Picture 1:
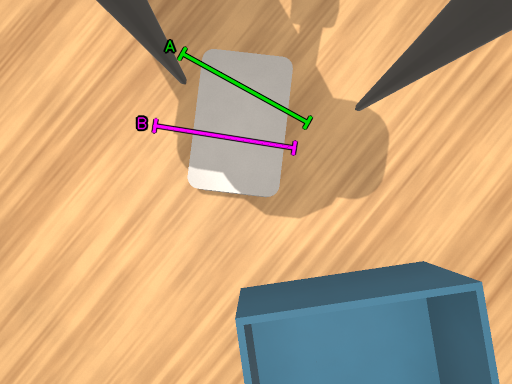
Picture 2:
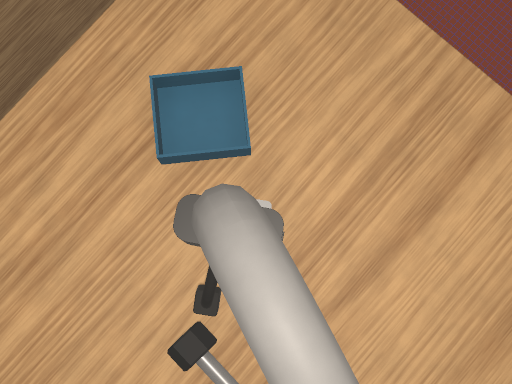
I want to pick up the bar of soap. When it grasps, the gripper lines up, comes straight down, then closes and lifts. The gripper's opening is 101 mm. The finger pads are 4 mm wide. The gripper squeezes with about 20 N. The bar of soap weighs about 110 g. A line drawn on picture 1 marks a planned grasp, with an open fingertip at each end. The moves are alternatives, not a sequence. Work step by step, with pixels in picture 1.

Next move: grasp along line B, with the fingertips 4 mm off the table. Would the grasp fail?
Open fingertips: (155, 125) and (294, 147)
Way in: clear.
The fingers overlap it by 22 mm from their tips.
Width at the pads: 58 mm
Once gripped, the pads press on it head-on.
Weight: about 110 g
Center of mass: (241, 127), 6 mm horizontally from the middle of where it's gripped
The pads can hold that.
Answer: No.

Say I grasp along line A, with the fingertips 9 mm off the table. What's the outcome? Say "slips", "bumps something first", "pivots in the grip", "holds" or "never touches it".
Open fingertips: (182, 53) and (307, 122)
Way in: clear.
The fingers overlap it by 18 mm from their tips.
Width at the pads: 63 mm
Once gripped, the pads press on it about 10° from head-on.
Weight: about 110 g
Center of mass: (241, 127), 28 mm horizontally from the middle of where it's gripped
The pads can hold that.
Answer: holds
